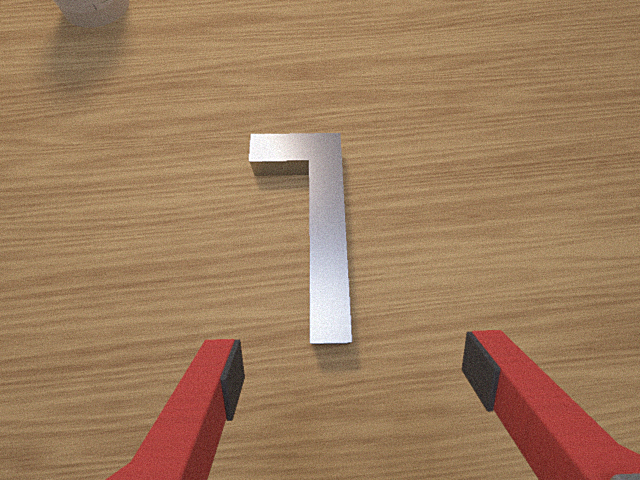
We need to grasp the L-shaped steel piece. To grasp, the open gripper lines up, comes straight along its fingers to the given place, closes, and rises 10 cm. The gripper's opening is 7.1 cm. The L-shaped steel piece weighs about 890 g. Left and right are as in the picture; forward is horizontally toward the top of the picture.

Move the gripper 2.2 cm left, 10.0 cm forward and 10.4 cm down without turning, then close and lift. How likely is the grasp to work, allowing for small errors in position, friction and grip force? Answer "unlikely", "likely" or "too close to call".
too close to call
